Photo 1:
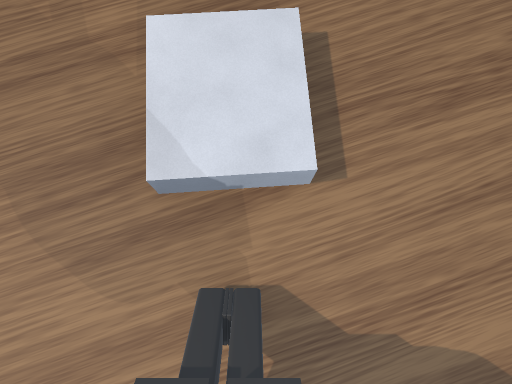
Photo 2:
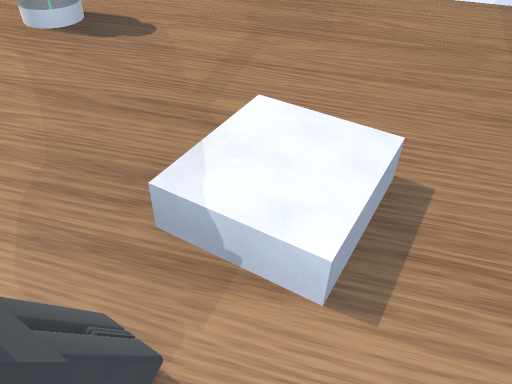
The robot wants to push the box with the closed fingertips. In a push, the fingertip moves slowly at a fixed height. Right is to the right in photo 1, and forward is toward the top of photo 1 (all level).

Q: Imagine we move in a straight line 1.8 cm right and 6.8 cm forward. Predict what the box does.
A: It slides, and turns counterclockwise by about 5° (seen from above).
